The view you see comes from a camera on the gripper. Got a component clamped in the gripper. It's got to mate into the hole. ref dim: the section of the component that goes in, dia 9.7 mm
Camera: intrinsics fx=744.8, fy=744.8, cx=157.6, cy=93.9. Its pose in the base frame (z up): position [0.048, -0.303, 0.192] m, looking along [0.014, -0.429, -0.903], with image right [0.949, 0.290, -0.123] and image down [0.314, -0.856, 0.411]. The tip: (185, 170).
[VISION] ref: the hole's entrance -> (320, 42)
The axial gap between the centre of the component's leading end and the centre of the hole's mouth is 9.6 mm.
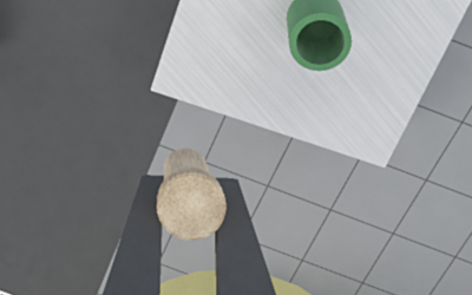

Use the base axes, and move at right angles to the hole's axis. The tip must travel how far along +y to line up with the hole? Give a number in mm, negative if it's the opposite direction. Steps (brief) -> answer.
Move right ≈ 28.2 mm, along [0.95, 0.32, 0.00]
Move farther from the camera ≈ -26.5 mm, along [0.32, -0.95, 0.00]
y: 28.2 × 0.32 + -26.5 × -0.95 = 34.2 mm
Final answer: 34.2
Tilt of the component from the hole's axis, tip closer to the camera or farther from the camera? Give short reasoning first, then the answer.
Tip at (185, 170)
30 mm back along its center line: (190, 198)
If it were straight, that would be at (170, 252)
The difference has a component of 48.5 px closer to the camera
At about 4.64 px/mm, that's 48.5 / 4.64 = 10.5 mm
Its tail end leans asin(10.5 / 30) = 20° that way, so its tip points farther from the camera
Final answer: Farther
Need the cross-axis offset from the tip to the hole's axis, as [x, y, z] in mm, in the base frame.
[18.1, 34.2, 0.0]
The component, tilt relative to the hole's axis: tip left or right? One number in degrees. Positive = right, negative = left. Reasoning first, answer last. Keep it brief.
Tip at (185, 170)
30 mm back along its center line: (190, 198)
If it were straight, that would be at (170, 252)
The difference has a component of 19.5 px right
At about 5.51 px/mm, that's 19.5 / 5.51 = 3.5 mm
Its tail end leans asin(3.5 / 30) = 7° that way, so its tip points left
Final answer: -7
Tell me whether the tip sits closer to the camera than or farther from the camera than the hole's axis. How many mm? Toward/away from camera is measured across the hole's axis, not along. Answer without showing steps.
Farther, 26.5 mm
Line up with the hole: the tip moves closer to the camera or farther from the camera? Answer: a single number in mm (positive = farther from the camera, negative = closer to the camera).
-26.5
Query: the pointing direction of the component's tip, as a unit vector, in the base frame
[0.00, -0.37, -0.93]
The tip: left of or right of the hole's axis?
Left
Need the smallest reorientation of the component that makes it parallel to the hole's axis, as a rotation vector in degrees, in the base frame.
[22, 0, 0]
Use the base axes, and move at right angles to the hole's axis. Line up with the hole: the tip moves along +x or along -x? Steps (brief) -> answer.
Move right ≈ 28.2 mm, along [0.95, 0.32, 0.00]
Move farther from the camera ≈ -26.5 mm, along [0.32, -0.95, 0.00]
x: 28.2 × 0.95 + -26.5 × 0.32 = 18.3 mm
Final answer: +x
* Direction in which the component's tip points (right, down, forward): [0.01, -0.07, 1.00]
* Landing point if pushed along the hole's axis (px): (189, 149)
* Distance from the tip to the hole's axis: 38.7 mm
